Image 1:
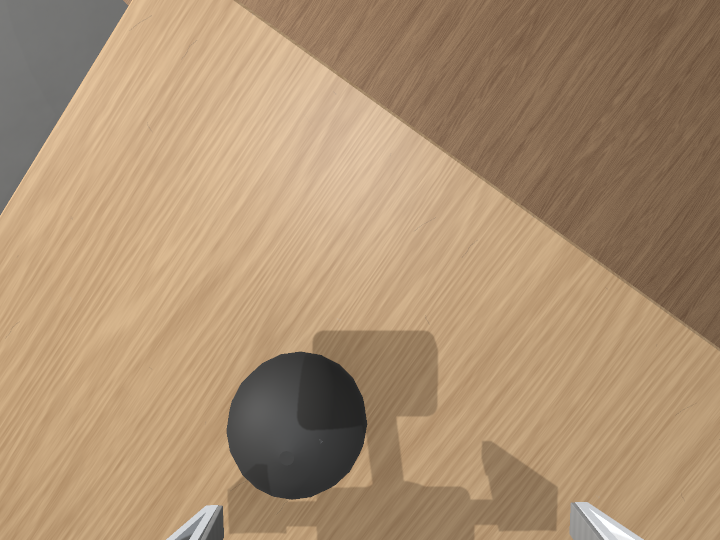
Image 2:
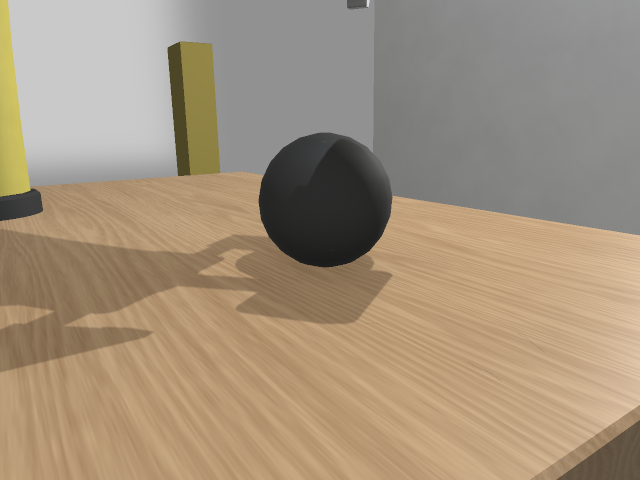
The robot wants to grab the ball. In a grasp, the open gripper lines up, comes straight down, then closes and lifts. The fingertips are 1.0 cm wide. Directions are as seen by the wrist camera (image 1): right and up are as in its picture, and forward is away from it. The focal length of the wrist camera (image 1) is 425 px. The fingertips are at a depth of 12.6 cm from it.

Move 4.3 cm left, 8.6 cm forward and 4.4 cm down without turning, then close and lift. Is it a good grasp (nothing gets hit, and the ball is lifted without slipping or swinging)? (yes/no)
no

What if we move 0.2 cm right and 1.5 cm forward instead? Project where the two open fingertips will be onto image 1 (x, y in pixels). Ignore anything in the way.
[243, 494] and [553, 491]

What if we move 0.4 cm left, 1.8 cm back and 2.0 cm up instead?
[184, 483] and [587, 479]

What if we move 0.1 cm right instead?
[226, 520] and [571, 517]

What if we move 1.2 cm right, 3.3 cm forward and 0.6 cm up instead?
[285, 452] and [559, 450]

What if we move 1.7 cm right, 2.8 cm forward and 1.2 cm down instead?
[296, 508] and [578, 505]

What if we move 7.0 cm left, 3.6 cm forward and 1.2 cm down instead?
[71, 495] and [339, 492]

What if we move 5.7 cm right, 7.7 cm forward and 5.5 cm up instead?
[395, 310] and [609, 308]
